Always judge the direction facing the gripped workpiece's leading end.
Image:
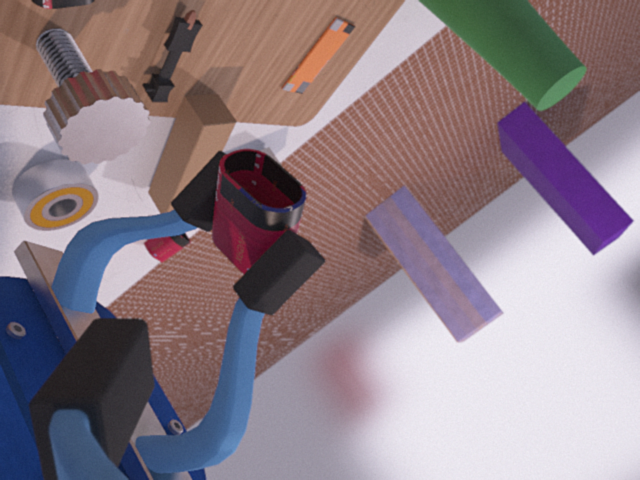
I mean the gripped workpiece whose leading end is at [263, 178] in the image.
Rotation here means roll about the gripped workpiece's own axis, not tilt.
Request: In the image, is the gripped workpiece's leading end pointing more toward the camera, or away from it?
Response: Toward
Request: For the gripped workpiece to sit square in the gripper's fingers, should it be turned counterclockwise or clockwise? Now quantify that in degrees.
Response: Clockwise, 7.1°
